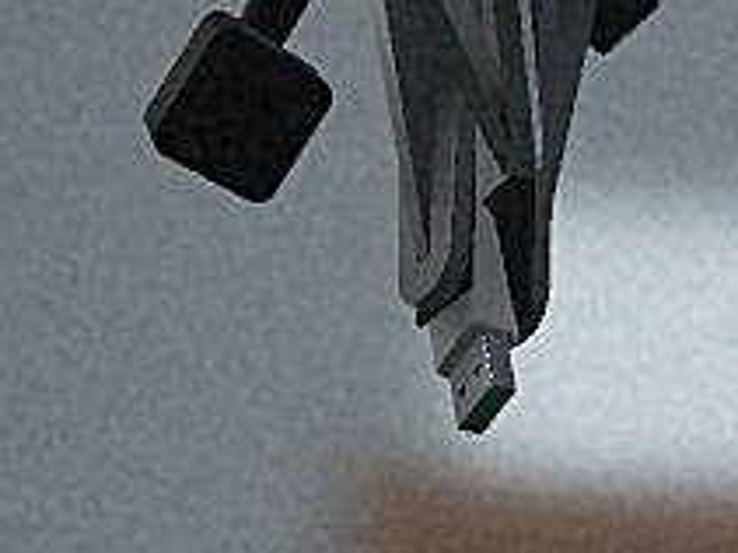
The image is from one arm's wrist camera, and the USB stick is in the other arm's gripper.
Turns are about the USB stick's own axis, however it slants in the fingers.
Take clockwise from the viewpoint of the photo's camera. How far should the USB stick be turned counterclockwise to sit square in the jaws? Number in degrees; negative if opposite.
-7
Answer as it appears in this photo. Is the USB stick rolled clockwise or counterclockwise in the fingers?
Counterclockwise
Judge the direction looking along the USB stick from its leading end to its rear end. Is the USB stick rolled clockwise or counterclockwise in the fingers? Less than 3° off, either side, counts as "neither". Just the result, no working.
Counterclockwise
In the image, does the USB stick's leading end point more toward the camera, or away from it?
Toward
